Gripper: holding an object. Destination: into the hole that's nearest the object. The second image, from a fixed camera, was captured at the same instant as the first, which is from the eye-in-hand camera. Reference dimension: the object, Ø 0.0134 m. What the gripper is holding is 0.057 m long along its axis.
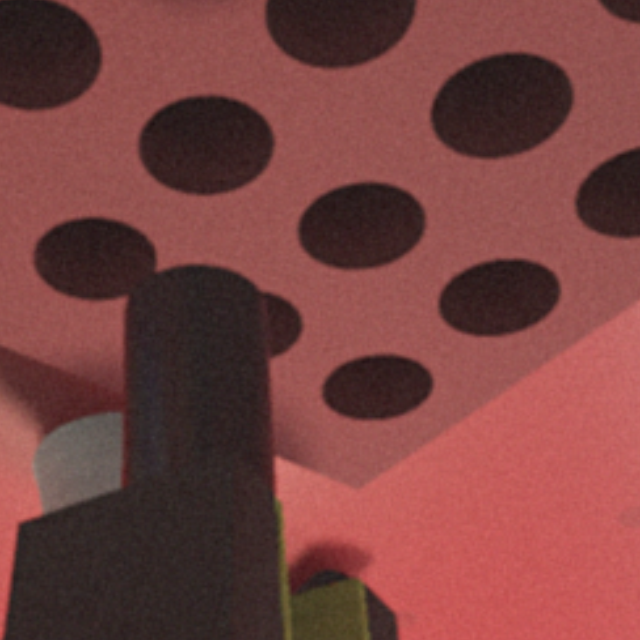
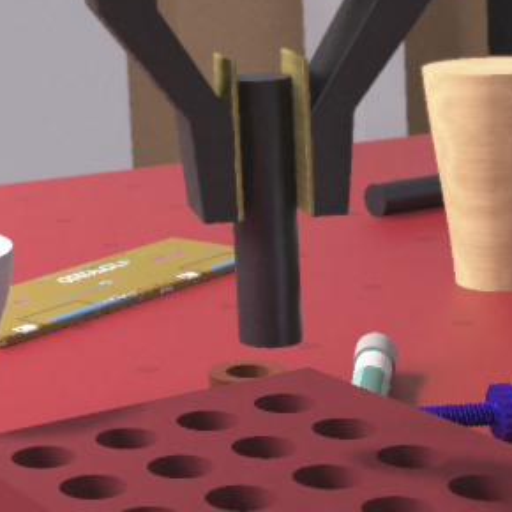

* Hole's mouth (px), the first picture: (206, 147)
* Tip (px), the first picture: (195, 311)
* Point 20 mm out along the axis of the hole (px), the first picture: (210, 294)
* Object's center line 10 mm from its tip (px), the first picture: (197, 397)
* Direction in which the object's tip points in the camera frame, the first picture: [0.00, -0.83, 0.56]
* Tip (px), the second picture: (270, 339)
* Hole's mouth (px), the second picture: (264, 447)
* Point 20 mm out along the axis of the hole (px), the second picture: (260, 357)
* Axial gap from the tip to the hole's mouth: 24 mm
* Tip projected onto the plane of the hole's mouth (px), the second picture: (275, 445)
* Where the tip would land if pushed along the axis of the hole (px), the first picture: (192, 134)

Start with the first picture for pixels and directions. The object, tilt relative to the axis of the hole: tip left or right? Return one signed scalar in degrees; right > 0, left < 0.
0

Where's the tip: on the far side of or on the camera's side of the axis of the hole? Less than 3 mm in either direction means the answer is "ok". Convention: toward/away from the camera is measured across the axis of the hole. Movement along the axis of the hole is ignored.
ok

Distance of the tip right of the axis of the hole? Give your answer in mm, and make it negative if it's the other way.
-1

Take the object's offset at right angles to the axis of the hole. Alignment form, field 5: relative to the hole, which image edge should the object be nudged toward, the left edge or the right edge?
Right edge
